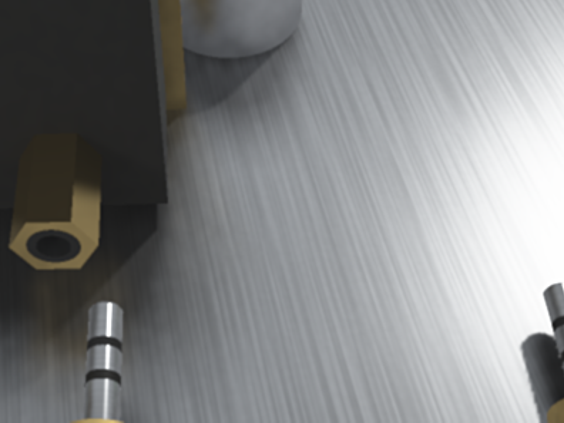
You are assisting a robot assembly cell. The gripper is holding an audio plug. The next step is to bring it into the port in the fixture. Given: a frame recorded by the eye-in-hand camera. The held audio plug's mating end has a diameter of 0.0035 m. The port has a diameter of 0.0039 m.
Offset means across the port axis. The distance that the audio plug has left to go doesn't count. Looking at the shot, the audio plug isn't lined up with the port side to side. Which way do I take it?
Left

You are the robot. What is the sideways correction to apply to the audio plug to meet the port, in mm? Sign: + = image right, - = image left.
-6 mm
